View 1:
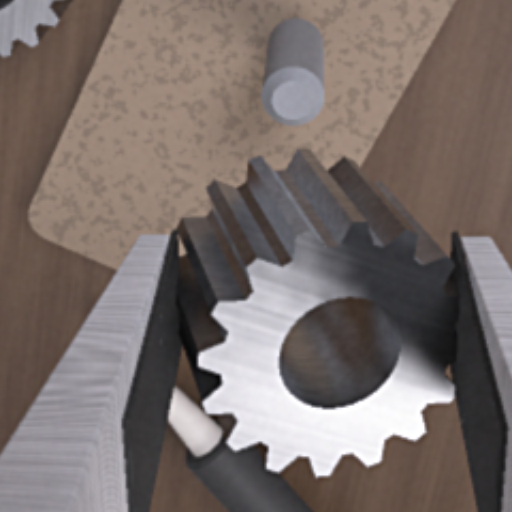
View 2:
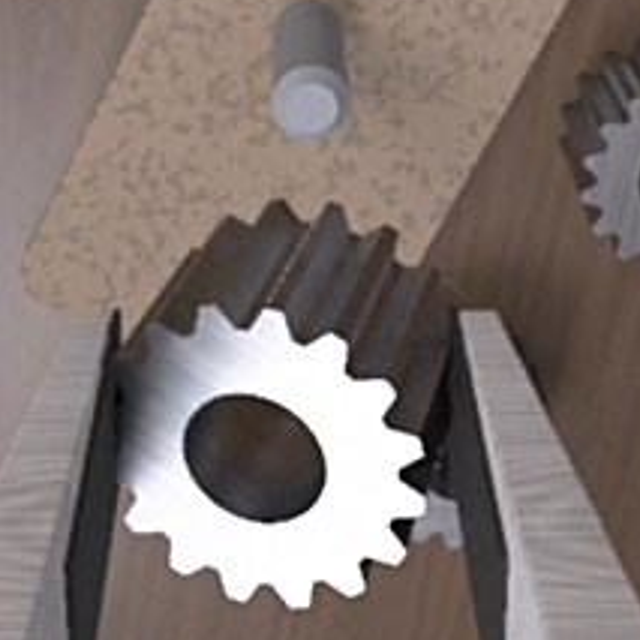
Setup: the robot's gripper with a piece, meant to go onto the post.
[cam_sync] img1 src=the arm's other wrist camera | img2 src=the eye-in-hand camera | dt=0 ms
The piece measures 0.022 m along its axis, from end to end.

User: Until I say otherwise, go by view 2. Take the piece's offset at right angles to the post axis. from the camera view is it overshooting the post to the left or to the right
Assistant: to the left
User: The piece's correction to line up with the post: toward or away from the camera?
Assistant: Toward
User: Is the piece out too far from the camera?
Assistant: Yes
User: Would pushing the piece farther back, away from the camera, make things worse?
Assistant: Yes
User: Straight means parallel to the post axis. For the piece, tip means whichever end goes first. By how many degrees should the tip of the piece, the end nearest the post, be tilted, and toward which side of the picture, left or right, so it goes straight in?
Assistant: 16.8° to the left
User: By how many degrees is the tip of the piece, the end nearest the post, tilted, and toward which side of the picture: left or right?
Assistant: 16.8° to the right
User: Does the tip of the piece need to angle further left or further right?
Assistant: Further left
